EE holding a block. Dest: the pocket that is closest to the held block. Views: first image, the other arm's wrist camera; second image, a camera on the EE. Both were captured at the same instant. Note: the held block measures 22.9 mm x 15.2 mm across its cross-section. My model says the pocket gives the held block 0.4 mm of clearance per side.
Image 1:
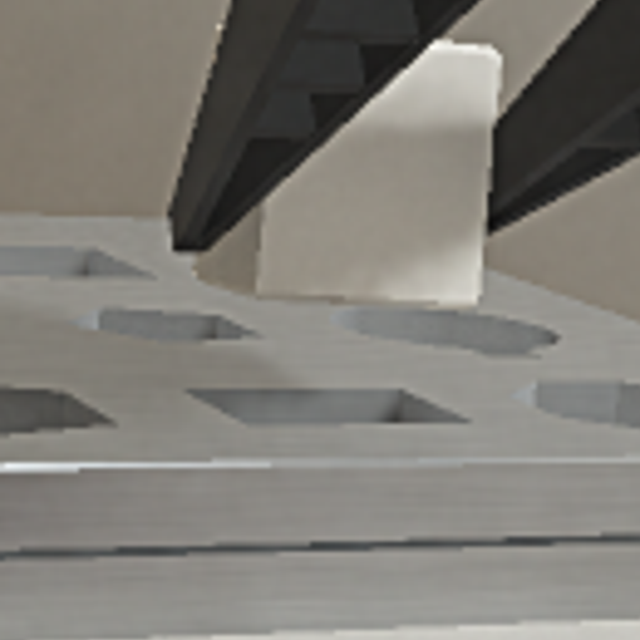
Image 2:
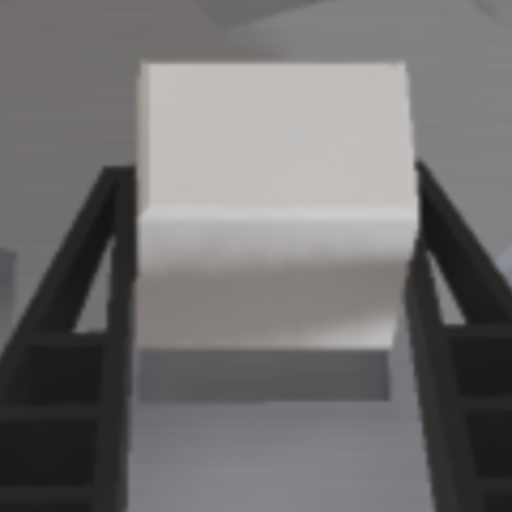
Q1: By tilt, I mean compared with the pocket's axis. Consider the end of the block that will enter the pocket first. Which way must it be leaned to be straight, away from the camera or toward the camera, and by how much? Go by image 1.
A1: Away from the camera, 4°

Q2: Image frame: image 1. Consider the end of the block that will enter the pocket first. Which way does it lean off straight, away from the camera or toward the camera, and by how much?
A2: Toward the camera, 4°

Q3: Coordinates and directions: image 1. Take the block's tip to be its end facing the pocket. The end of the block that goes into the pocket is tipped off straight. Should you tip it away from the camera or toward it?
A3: away
